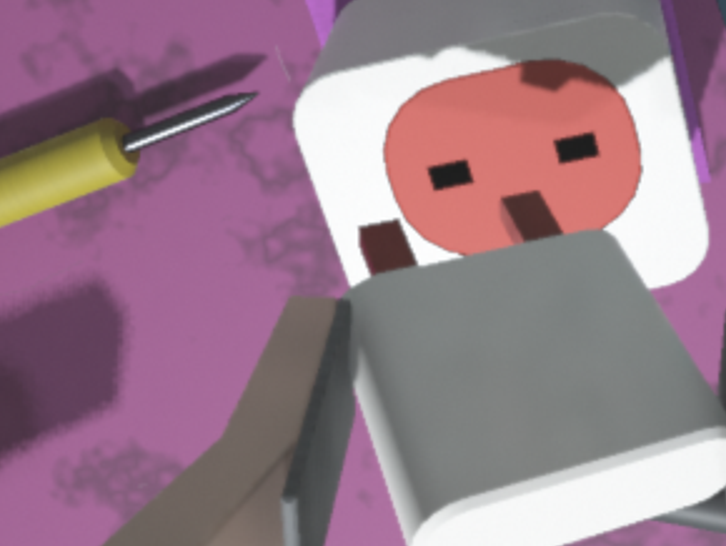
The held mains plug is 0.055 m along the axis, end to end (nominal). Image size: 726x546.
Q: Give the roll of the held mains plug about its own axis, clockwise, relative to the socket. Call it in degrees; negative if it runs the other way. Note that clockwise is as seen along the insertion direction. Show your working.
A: Across its tip, its midline runs from (356, 233) to (537, 197)
Matched to the socket, that would run from (360, 252) to (535, 179)
So it's rolled about 15° clockwise
Final answer: 15

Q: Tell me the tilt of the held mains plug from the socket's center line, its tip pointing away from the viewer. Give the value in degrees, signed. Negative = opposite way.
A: -9

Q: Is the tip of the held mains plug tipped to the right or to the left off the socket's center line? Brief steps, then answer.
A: Tip at (449, 215)
50 mm back along its center line: (572, 473)
If it were straight, that would be at (411, 431)
The difference has a component of 166.7 px to the right
At about 8.48 px/mm, that's 166.7 / 8.48 = 19.7 mm
Its back end leans asin(19.7 / 50) = 23° that way, so its tip points to the left
Final answer: left

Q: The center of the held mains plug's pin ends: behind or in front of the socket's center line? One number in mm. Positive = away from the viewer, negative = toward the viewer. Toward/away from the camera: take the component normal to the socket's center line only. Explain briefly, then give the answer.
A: Tip at (449, 215), socket at (513, 161)
Gap along the axis ≈ 23.2 mm
Pushed straight in, it lands at (461, 146)
Its miss has a component of 8.2 px toward the viewer
Scale that way ≈ 5.3 px/mm
Offset = 8.2 / 5.3 = 1.5 mm
Final answer: -1.5
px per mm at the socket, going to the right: 5.9
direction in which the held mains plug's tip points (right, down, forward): [-0.39, -0.55, 0.74]
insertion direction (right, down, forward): [-0.03, -0.40, 0.92]
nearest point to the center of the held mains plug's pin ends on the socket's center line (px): (507, 231)
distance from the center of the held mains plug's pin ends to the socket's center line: 9.1 mm
